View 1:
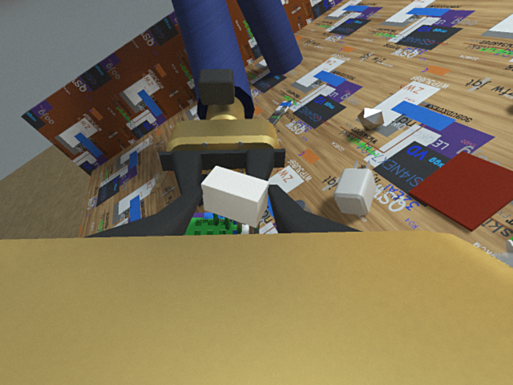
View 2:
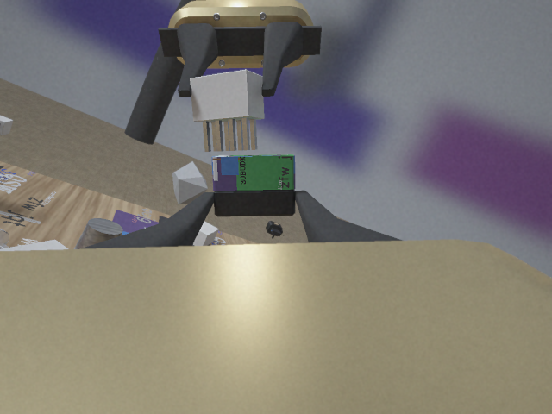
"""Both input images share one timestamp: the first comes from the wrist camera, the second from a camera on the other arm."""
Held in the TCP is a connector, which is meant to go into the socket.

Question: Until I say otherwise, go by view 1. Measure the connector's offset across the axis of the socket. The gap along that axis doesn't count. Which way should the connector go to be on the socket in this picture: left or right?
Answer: left
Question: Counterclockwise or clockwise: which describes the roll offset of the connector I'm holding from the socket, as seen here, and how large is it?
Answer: Clockwise, 25°.
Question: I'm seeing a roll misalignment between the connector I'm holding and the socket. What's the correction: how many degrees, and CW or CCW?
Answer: 25° CCW
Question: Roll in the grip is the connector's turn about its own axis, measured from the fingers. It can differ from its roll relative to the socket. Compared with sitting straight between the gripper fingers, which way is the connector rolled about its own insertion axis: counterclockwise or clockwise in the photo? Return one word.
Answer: clockwise
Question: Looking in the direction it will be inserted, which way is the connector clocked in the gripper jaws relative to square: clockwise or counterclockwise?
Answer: Clockwise
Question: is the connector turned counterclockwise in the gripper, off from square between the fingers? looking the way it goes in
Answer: no
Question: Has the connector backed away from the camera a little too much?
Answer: No
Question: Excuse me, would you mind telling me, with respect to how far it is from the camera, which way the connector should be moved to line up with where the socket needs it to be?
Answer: Farther from the camera
